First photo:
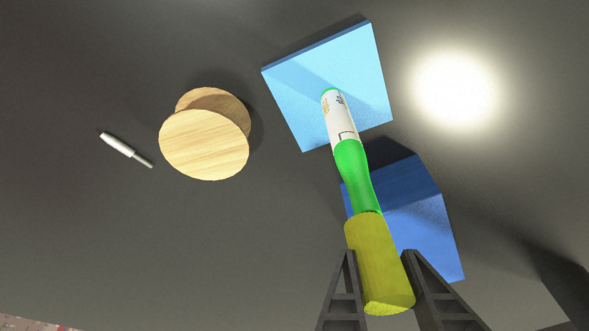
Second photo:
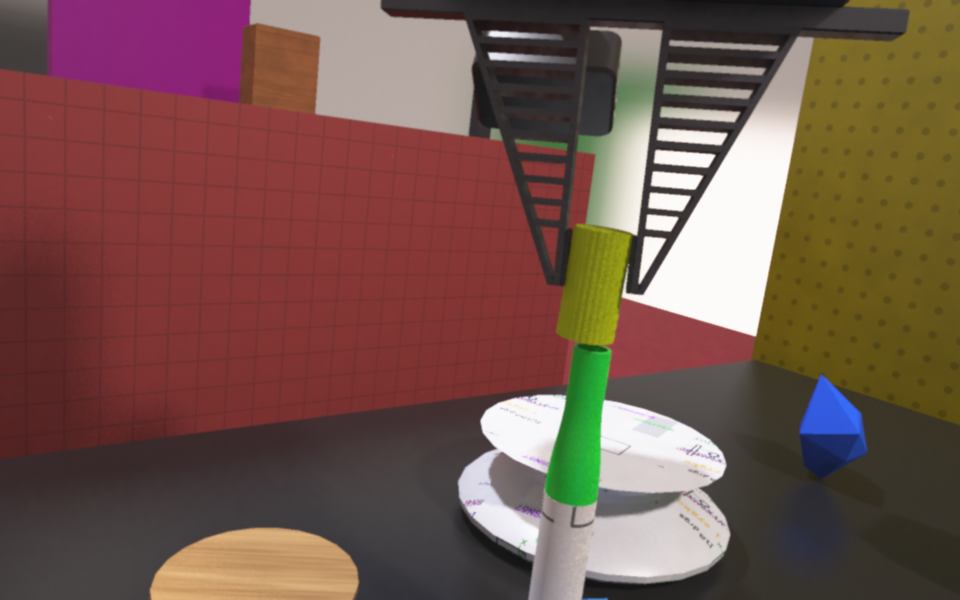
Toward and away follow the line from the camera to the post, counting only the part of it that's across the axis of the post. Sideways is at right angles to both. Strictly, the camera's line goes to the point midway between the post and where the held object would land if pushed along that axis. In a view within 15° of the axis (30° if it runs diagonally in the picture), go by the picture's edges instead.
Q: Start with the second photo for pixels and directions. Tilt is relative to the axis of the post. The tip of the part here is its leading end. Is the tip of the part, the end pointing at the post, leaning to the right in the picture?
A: No
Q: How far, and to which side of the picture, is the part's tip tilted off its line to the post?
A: 2° to the left
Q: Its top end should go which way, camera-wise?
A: Away from the camera.
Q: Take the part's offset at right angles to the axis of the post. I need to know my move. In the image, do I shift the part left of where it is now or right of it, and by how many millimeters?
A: Right of it, 2.7 mm
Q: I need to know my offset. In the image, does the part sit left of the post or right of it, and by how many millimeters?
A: Left of it, 2.7 mm
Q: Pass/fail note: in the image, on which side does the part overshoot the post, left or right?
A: Left
